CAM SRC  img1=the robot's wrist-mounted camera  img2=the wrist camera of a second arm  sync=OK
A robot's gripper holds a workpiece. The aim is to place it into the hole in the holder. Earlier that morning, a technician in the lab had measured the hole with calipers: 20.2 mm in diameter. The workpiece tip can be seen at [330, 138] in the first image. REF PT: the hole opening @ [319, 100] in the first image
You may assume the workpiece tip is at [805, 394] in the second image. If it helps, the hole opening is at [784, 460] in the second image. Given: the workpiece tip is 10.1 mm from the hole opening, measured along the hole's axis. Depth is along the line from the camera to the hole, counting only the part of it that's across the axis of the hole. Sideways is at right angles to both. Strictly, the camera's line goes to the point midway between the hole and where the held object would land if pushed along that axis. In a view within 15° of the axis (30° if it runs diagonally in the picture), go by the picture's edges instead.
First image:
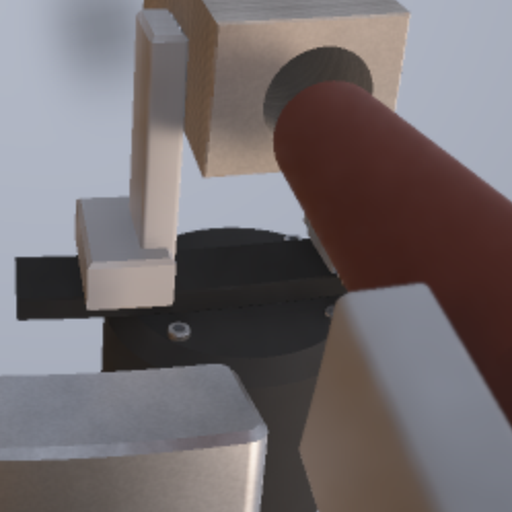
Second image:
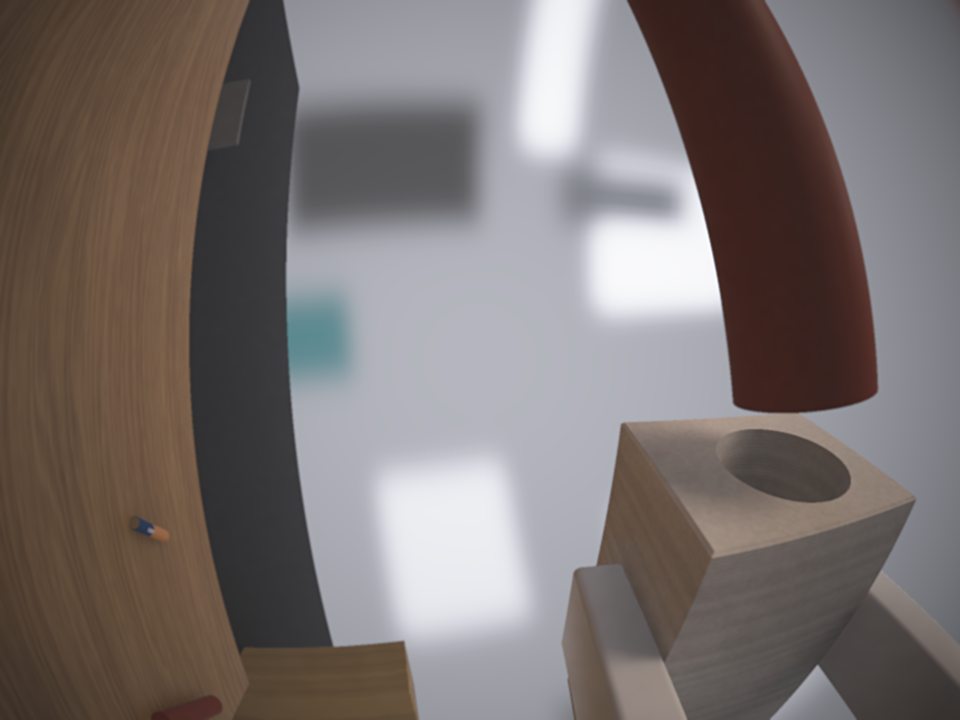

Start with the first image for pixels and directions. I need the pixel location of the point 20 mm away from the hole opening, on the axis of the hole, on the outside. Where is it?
[361, 158]

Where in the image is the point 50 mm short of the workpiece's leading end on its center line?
[426, 248]

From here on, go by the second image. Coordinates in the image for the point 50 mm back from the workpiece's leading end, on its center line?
[708, 26]

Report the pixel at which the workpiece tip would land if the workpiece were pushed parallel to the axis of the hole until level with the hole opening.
[785, 468]

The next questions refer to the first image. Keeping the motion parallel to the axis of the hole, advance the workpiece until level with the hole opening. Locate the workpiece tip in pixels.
[310, 109]

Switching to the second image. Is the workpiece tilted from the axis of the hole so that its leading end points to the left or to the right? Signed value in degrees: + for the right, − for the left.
17

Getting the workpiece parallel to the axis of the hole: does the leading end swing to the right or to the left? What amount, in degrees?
Left, 17°

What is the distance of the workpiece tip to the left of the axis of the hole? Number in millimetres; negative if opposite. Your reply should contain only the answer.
-0.4

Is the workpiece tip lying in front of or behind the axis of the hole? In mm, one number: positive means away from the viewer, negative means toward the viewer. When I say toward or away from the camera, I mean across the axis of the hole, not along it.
-2.2

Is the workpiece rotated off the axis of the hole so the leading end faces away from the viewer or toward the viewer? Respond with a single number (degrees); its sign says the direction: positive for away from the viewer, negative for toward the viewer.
-4

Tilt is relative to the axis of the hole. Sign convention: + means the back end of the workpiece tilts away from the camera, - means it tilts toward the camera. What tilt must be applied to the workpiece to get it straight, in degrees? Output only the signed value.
-4
